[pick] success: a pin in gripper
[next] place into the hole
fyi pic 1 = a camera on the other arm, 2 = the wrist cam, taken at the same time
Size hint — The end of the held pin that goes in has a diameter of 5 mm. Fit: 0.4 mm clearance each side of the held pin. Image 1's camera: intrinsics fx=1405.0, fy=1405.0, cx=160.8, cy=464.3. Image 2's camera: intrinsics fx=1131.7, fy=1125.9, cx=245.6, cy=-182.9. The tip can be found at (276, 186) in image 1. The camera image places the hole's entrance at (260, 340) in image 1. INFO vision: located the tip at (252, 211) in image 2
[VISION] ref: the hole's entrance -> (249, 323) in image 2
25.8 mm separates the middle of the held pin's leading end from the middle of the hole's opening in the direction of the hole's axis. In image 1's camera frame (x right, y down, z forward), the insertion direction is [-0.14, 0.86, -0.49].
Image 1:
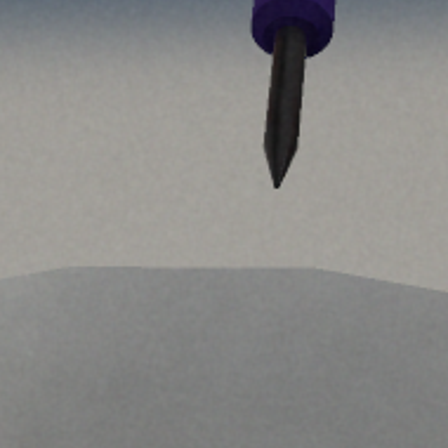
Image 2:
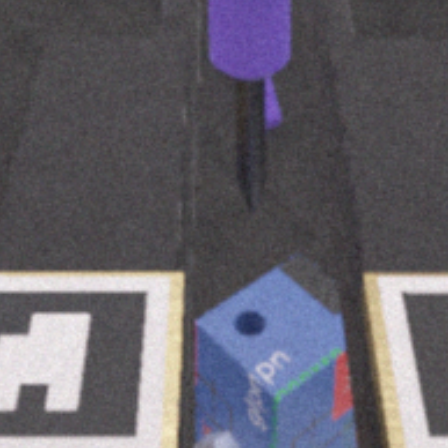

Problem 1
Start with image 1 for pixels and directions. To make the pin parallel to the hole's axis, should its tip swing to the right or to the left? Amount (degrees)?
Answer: 1° left
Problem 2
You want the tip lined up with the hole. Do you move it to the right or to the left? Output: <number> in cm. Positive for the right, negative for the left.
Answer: 0.05
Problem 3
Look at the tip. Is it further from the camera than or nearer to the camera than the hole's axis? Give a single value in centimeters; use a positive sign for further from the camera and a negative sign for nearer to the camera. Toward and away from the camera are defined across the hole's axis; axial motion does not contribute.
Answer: -0.06
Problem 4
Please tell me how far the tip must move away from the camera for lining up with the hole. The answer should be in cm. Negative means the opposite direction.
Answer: 0.06
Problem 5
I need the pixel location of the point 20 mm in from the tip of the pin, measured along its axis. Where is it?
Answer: (286, 84)
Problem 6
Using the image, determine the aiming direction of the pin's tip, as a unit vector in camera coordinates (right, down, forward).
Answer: [-0.11, 0.86, -0.50]
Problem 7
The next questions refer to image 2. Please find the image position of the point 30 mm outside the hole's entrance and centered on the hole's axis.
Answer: (251, 188)
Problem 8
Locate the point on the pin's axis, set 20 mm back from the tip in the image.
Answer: (250, 113)
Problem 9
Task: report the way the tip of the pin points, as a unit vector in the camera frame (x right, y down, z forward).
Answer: [0.01, 0.92, 0.39]
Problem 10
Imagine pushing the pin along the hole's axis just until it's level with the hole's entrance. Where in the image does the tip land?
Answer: (250, 327)
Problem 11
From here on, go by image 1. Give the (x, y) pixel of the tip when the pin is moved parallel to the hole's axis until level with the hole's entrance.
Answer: (257, 337)
